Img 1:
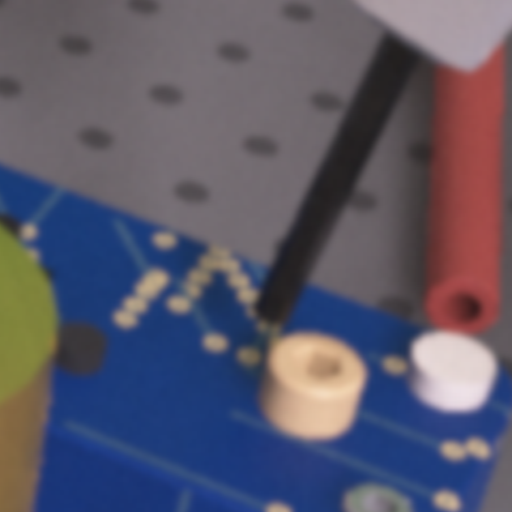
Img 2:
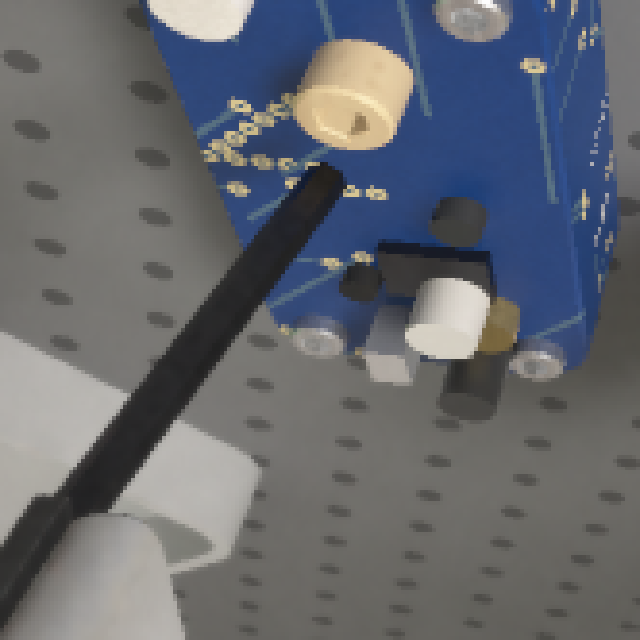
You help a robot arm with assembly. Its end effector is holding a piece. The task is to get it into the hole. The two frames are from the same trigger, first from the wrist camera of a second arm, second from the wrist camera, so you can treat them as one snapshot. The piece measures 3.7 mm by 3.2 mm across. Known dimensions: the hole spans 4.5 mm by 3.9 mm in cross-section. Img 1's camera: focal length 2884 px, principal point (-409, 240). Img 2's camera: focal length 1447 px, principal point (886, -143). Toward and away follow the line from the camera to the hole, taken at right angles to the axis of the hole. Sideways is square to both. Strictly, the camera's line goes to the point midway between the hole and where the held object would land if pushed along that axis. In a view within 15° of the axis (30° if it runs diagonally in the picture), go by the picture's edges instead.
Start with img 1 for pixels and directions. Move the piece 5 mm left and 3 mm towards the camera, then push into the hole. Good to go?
No. That move goes the wrong way. Swing the piece's back end 10° left and 8° towards the camera, pivoting on its tip. Roll it 6° clockwise, as seen from its back end. Shift the piece 5 mm right and 3 mm towards the camera. Then push it straight in.
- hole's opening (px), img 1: (317, 362)
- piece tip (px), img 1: (268, 316)
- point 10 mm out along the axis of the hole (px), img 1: (340, 277)
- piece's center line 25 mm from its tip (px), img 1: (378, 91)
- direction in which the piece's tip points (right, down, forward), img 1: [-0.26, 0.80, 0.54]
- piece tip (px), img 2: (329, 175)
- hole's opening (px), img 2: (342, 122)
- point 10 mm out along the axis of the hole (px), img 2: (297, 225)
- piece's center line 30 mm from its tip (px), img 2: (92, 488)
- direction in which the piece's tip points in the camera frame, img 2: [0.23, -0.54, 0.81]
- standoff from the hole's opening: 2 mm
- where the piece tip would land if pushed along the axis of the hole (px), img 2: (336, 160)
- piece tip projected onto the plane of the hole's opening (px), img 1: (264, 329)
